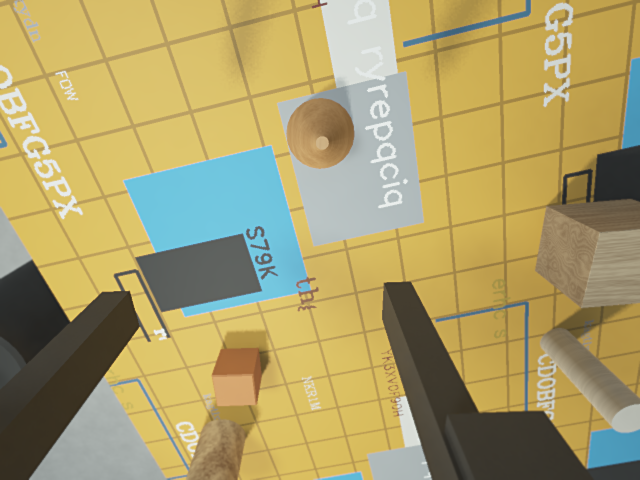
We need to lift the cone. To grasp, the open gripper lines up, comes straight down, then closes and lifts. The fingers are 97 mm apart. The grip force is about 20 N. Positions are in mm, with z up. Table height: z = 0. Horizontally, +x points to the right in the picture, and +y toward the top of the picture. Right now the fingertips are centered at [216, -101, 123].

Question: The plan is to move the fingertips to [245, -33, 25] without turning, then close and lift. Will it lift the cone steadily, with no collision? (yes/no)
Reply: no

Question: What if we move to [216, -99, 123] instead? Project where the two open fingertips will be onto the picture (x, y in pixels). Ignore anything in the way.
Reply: [135, 304] and [382, 296]

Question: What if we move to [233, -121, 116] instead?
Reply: [191, 337] and [414, 329]
